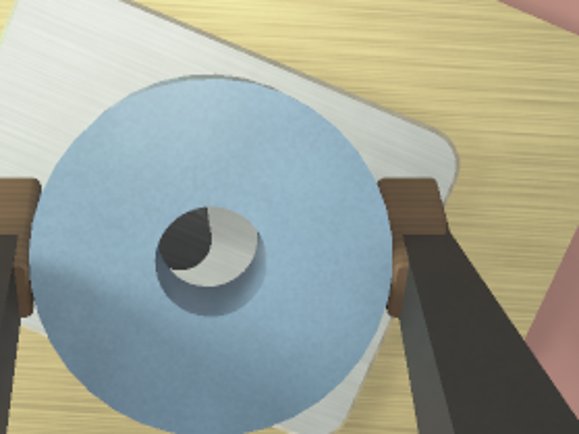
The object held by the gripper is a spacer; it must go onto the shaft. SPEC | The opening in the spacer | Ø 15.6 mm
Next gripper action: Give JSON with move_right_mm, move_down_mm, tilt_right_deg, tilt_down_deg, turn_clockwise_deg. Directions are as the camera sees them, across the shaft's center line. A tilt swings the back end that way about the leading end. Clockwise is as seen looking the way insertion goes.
{"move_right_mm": -4.3, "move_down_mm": 2.1, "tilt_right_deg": 0, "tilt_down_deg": 0, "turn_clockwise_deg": 0}
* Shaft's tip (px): (180, 239)
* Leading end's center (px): (207, 237)
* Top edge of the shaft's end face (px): (180, 208)
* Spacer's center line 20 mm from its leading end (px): (210, 261)
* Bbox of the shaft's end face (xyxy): [148, 208, 211, 270]
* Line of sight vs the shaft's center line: 9.7°

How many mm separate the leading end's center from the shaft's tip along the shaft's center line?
Can't tell exactly when looking along the axis: probably 1 to 22 mm. A look from the side would help.
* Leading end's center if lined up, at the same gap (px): (180, 250)
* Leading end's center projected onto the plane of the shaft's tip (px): (206, 227)
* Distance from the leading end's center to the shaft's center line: 5 mm
